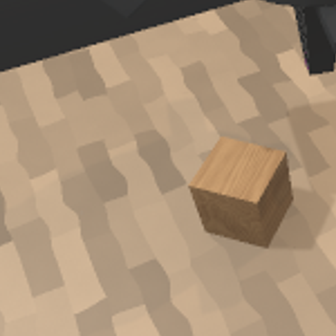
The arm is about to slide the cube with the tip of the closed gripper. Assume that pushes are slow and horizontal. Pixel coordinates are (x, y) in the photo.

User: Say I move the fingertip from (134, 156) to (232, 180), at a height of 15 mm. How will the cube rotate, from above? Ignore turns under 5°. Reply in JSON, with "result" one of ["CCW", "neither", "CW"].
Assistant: {"result": "CW"}
